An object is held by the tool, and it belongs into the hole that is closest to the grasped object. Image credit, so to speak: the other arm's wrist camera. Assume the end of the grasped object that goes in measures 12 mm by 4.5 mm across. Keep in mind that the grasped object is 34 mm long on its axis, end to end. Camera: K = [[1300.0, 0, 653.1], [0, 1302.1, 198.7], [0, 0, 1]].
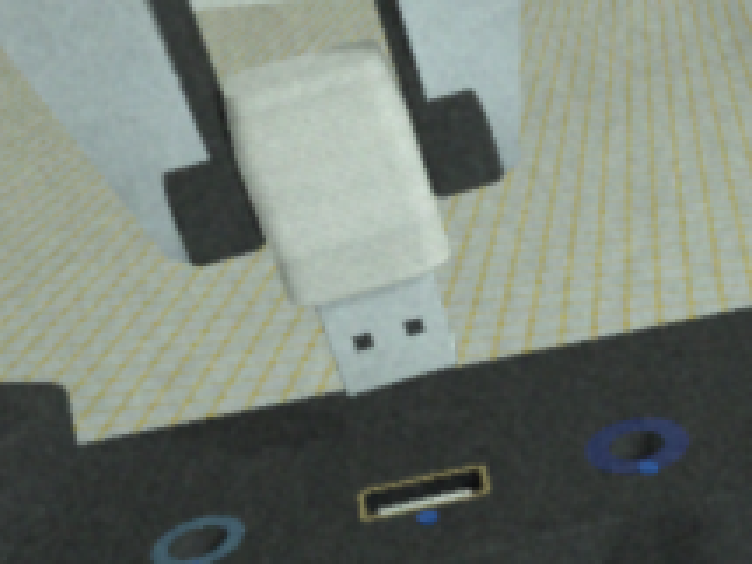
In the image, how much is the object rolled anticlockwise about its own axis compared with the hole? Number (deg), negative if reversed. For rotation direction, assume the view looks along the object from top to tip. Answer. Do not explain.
0
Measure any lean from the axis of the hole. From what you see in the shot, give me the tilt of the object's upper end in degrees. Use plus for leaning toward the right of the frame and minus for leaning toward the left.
-6°
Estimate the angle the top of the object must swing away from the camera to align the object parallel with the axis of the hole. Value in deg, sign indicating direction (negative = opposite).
+3
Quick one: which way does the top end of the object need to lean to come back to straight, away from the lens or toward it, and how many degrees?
Away from the lens, 3°
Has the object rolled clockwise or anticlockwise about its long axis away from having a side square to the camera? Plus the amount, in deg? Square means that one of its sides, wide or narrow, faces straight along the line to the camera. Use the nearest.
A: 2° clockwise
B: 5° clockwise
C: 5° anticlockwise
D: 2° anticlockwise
B
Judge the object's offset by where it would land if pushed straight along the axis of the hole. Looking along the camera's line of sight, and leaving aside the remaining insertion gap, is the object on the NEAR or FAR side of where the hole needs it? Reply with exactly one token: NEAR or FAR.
FAR
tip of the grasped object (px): x=403, y=370
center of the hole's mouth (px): x=424, y=492
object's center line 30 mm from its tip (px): x=315, y=108
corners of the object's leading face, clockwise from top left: x=346, y=376, x=456, y=343, x=460, y=363, x=347, y=398
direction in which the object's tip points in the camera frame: [0.20, 0.89, 0.42]
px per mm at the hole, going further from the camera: 4.9
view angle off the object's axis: 61°
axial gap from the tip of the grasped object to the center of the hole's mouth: 12.8 mm
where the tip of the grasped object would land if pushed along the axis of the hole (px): x=424, y=475
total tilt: 7°
